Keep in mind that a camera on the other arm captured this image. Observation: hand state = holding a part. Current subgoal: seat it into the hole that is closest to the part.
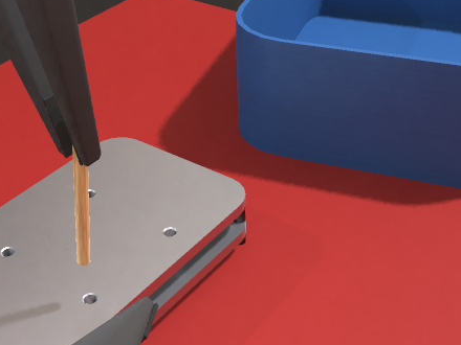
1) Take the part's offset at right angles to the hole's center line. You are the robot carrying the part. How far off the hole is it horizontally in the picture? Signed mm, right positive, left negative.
+0.7 mm
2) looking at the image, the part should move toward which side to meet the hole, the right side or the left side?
the left side
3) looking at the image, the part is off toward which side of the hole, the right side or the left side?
the right side
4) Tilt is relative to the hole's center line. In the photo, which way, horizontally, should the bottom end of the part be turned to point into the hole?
Right
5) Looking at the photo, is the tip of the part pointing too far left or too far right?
It's pointing too far left.
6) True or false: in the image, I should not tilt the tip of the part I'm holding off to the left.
True
